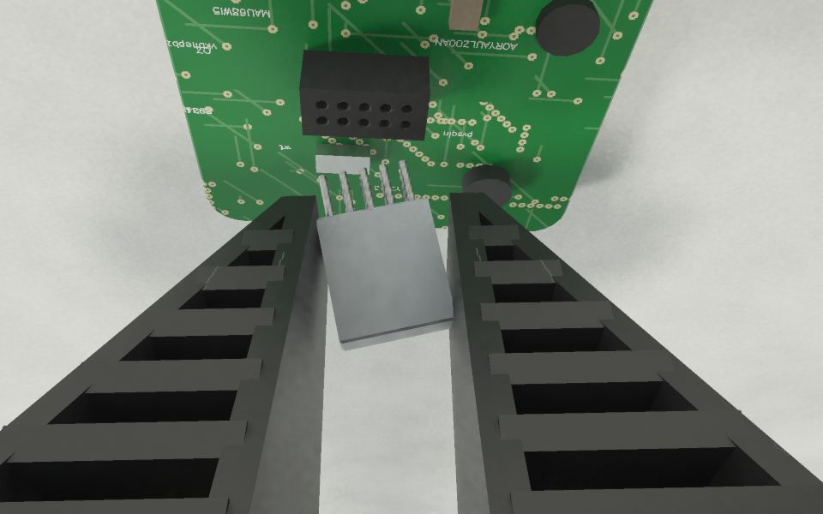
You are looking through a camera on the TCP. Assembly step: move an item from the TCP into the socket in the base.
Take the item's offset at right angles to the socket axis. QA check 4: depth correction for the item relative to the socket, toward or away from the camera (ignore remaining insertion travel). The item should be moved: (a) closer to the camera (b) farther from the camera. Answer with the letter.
a
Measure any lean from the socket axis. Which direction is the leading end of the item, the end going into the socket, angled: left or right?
left
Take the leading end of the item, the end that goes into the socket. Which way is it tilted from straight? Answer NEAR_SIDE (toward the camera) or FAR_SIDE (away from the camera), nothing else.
NEAR_SIDE
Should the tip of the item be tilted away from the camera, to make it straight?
Yes
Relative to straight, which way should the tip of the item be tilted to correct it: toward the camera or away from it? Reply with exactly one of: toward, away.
away
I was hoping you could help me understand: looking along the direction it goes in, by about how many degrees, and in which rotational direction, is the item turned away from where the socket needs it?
4° counterclockwise
